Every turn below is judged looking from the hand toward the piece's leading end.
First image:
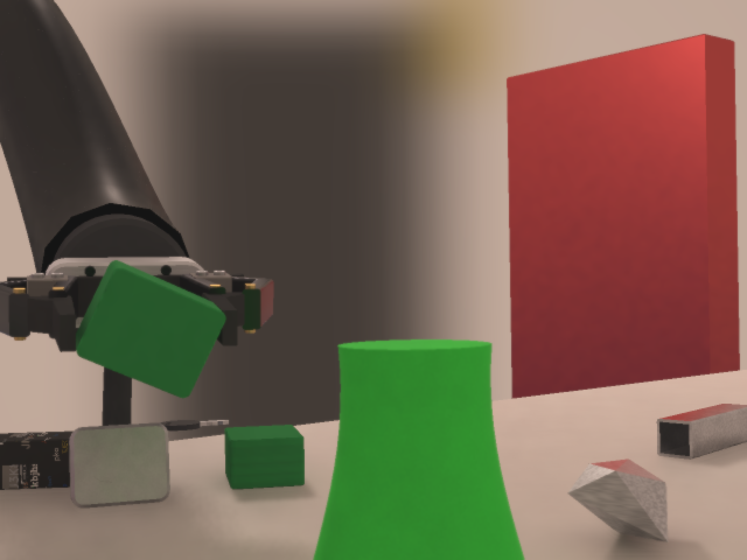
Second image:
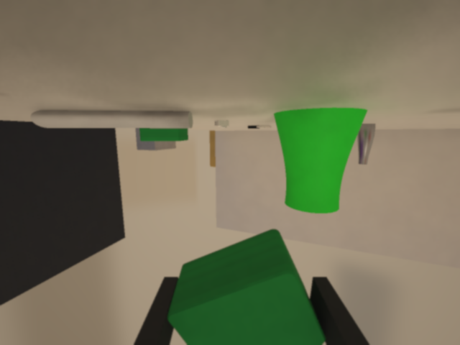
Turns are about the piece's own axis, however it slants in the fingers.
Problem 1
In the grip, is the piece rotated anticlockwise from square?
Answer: Yes
